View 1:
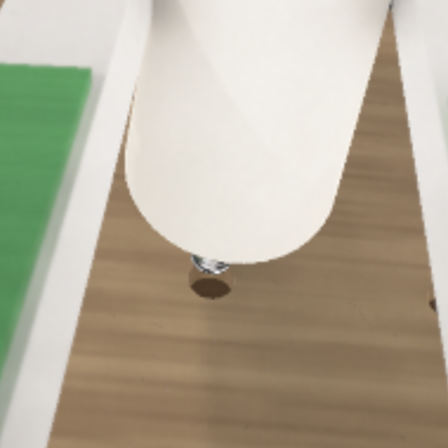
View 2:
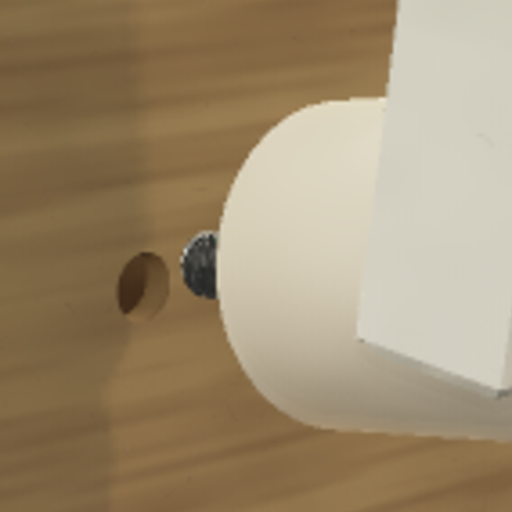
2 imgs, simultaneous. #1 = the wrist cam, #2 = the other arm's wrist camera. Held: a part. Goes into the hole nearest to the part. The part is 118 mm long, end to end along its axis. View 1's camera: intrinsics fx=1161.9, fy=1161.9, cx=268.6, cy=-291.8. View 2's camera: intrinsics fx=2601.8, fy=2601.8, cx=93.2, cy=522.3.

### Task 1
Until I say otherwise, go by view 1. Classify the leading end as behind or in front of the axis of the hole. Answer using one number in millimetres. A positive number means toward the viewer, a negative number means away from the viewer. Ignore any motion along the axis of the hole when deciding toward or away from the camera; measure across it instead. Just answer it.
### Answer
3.2
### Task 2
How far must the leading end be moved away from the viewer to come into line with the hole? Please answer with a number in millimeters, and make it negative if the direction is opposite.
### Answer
3.2
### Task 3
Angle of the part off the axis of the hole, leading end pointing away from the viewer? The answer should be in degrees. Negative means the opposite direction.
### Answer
9
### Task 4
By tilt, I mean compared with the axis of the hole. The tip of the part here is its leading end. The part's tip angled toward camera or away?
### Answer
away
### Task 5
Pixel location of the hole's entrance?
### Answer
[211, 279]
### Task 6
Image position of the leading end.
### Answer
[211, 255]
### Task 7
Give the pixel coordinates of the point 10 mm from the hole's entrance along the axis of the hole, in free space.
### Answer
[216, 225]
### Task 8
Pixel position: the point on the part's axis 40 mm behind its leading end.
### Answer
[257, 49]
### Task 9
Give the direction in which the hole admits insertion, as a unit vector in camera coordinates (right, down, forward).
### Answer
[-0.09, 0.93, 0.36]
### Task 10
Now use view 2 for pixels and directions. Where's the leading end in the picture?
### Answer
[205, 265]
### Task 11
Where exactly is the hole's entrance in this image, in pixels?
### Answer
[143, 287]
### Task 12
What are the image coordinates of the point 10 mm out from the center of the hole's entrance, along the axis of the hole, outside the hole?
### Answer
[218, 305]
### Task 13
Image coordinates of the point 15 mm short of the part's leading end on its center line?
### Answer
[313, 266]
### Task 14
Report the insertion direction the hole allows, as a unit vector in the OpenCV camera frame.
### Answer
[-0.65, -0.22, 0.72]
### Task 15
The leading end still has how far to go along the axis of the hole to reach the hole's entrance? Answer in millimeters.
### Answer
7.8 mm
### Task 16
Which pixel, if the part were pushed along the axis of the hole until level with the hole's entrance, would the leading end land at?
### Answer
[146, 253]
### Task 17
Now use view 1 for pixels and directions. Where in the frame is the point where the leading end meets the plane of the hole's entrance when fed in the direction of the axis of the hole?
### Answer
[207, 298]
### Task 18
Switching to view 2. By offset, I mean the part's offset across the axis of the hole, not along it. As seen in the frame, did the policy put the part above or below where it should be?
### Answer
Above
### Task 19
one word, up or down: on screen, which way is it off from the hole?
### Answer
up
